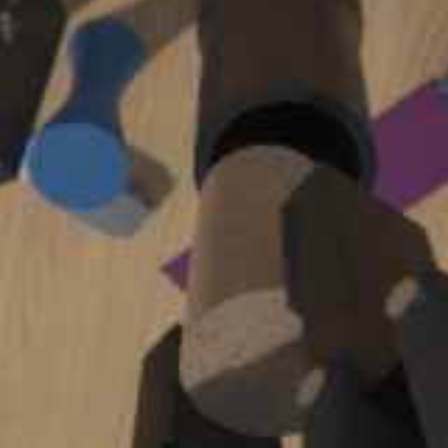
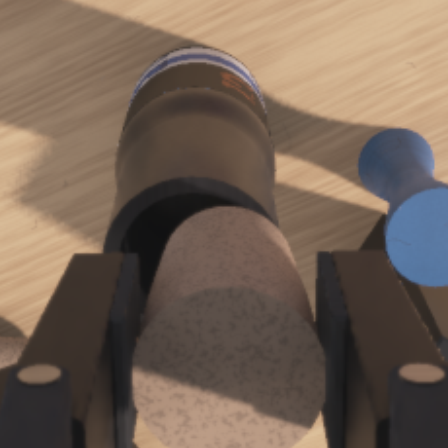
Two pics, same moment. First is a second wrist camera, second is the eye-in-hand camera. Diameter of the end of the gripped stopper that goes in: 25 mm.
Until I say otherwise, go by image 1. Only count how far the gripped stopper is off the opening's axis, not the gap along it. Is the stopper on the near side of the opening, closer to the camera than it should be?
No
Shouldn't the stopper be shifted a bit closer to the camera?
Yes
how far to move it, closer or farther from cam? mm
closer, 4.7 mm
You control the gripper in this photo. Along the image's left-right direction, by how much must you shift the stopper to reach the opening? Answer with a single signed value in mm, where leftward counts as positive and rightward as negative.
-3.5 mm
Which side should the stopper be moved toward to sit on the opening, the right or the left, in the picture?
right
